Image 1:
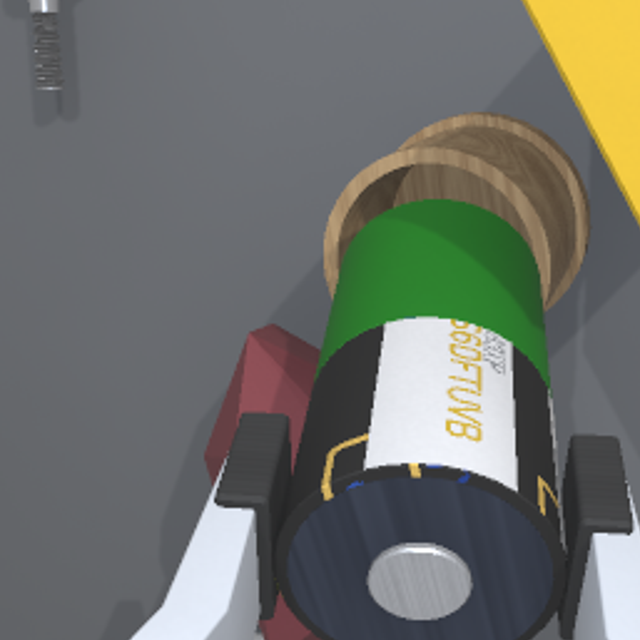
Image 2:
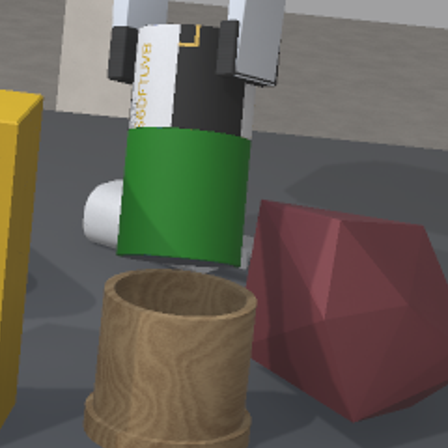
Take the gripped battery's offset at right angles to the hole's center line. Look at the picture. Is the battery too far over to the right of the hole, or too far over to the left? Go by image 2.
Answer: left
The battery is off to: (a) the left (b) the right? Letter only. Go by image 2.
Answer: a
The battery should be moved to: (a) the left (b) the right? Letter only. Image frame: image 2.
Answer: b
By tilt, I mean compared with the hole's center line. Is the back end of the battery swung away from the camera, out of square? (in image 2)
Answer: Yes
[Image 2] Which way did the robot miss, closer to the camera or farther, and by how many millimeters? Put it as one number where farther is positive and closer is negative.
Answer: +3.2 mm
